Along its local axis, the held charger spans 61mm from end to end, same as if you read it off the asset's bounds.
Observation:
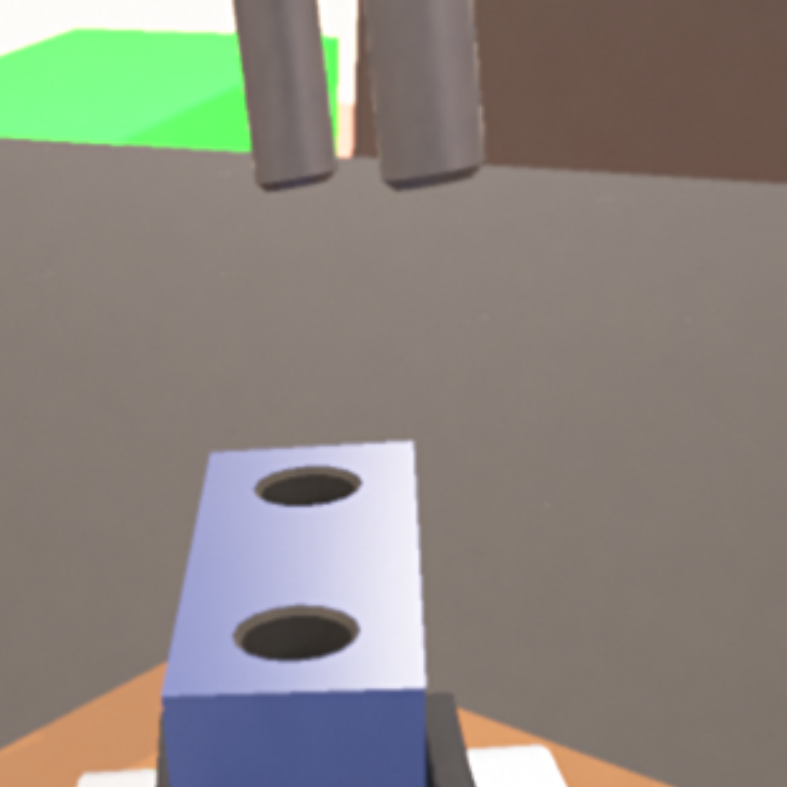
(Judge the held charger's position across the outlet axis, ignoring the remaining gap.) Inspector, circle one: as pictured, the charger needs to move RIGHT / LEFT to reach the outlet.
Left
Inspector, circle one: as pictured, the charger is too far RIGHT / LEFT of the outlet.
Right
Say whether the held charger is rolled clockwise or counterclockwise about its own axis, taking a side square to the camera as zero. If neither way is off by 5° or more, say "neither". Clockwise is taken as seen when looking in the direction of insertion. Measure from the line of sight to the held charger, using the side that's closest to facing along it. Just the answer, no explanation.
counterclockwise
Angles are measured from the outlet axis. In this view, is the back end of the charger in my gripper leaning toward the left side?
Yes
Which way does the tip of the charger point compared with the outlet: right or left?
Right
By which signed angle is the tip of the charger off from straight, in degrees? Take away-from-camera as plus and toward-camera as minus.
-10°
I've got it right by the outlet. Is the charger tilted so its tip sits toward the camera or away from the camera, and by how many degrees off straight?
Tip toward the camera, 10°
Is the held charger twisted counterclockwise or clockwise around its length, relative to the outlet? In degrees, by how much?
21° counterclockwise
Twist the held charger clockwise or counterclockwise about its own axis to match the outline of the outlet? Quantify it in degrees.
21° clockwise
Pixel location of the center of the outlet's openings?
[302, 553]
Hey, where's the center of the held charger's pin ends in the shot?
[358, 185]
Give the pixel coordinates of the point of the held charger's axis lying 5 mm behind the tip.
[346, 69]
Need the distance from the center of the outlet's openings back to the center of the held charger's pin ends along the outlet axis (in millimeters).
18.4
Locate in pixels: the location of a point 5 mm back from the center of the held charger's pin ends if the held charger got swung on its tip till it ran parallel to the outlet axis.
[356, 69]
